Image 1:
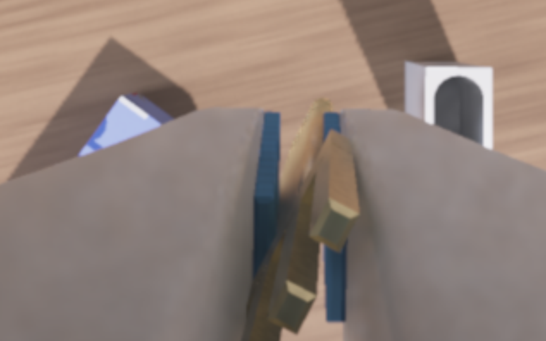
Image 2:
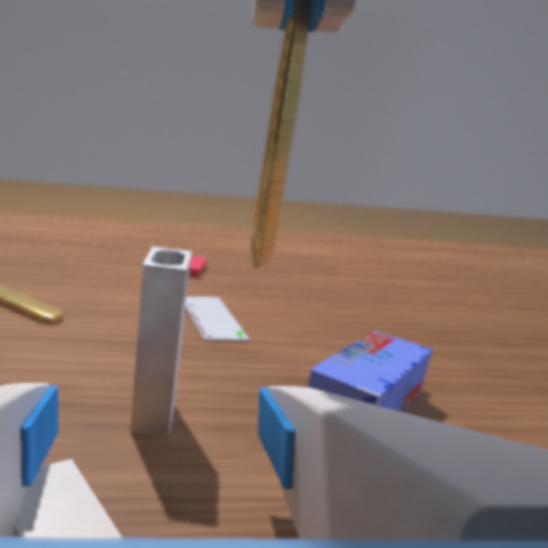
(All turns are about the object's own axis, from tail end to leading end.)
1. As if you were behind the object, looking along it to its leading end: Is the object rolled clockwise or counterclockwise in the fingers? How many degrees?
27° clockwise
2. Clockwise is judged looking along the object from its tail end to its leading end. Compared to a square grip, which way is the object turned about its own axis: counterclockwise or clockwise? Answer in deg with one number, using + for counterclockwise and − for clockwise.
-27
